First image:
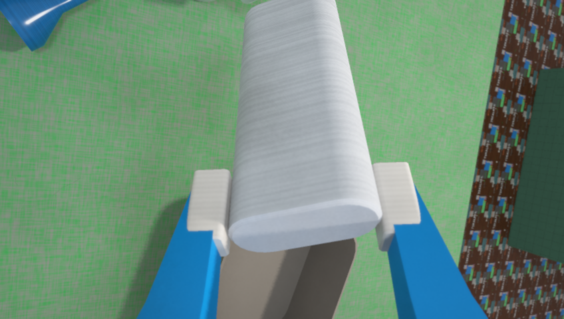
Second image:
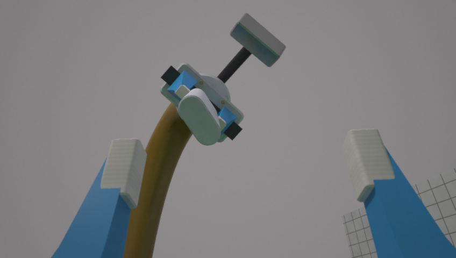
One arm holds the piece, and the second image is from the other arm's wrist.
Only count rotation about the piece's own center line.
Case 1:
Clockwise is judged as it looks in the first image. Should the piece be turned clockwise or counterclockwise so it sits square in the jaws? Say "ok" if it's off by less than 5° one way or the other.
clockwise
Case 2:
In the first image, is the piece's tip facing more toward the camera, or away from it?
away
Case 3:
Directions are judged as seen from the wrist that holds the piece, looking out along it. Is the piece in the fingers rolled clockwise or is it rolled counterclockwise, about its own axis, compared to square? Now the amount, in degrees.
15° counterclockwise
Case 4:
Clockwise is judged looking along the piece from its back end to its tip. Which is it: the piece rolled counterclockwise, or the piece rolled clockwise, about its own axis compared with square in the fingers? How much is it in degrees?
15° counterclockwise
